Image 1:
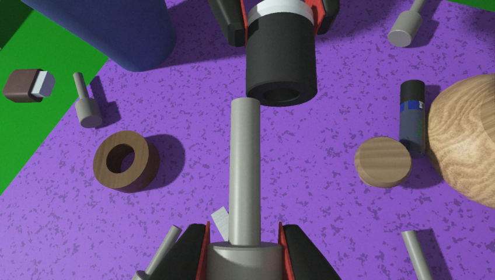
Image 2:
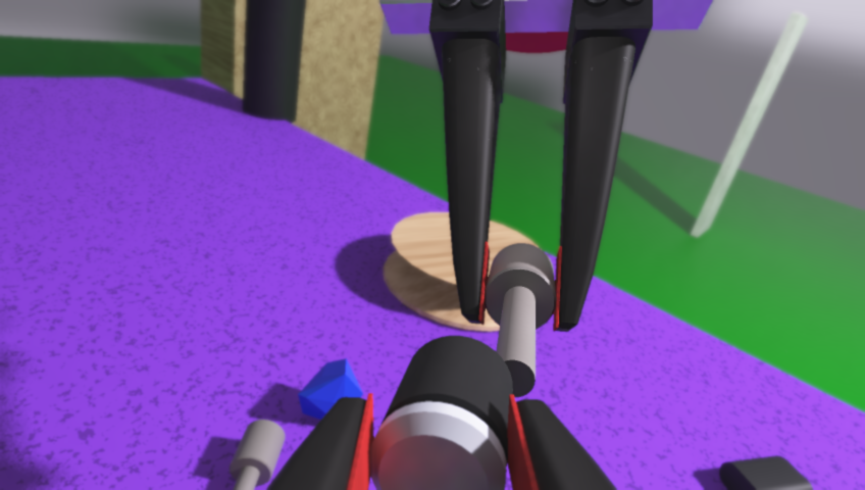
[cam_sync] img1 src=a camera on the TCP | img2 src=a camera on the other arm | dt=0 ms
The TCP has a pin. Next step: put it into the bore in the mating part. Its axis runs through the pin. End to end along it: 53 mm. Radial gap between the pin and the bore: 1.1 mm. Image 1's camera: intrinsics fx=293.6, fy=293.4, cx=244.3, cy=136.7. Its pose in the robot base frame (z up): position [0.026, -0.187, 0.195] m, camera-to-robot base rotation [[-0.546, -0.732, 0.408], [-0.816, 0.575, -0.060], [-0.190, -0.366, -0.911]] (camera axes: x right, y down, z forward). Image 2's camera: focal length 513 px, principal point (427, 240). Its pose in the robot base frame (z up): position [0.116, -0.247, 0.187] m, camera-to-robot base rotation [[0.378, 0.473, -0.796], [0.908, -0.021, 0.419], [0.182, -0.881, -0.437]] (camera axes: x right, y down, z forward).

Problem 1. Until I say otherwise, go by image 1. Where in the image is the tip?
(245, 102)

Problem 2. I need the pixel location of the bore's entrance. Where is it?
(281, 95)

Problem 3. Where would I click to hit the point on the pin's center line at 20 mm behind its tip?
(245, 182)

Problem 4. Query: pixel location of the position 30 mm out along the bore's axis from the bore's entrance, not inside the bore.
(283, 216)

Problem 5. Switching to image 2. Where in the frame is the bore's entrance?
(459, 382)

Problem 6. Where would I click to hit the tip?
(513, 379)

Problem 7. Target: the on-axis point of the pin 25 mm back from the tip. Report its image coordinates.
(518, 316)

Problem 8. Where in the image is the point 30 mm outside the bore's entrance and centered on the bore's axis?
(477, 312)

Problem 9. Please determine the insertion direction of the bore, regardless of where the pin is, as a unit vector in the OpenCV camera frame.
[-0.20, 0.27, -0.94]

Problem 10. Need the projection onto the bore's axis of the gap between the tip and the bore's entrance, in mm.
2

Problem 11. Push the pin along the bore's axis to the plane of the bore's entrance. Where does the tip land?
(512, 386)

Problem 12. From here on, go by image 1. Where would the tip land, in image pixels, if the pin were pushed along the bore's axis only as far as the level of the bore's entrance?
(245, 94)

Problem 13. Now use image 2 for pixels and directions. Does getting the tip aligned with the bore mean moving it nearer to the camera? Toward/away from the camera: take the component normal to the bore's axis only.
No

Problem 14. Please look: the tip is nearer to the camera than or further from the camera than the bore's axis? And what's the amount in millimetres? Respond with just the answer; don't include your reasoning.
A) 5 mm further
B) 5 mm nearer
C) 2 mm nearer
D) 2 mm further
C

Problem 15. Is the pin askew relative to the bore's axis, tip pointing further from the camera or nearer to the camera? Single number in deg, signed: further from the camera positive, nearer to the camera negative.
1

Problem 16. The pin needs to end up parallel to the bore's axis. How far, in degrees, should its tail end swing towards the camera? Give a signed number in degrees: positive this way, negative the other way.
-1

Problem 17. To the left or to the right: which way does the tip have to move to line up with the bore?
Left

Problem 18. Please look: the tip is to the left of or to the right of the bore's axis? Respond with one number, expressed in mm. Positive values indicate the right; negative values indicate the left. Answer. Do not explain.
9
